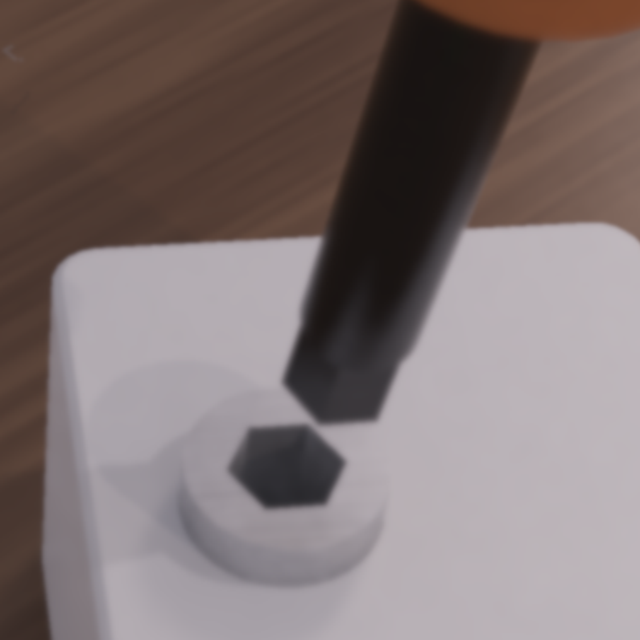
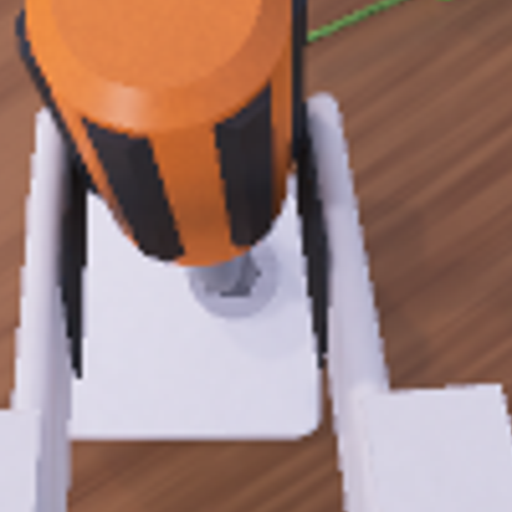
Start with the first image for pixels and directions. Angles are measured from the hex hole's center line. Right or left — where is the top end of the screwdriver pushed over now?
It is pushed over to the right.
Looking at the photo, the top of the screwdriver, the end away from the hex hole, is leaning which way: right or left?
right
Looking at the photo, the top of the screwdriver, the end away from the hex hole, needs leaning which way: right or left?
left
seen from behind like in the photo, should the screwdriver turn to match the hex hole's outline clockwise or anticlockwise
clockwise
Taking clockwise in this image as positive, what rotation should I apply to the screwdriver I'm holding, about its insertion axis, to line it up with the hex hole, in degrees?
+2°
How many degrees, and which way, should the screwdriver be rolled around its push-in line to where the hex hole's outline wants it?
2° clockwise.
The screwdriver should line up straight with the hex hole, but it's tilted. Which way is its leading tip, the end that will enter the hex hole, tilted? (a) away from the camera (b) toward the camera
a
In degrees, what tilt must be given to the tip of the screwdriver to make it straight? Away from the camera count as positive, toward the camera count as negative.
-11°
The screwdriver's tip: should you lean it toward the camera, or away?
toward
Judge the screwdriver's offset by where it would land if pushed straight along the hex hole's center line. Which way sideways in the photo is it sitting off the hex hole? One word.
right
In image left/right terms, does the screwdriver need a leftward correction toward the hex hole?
Yes
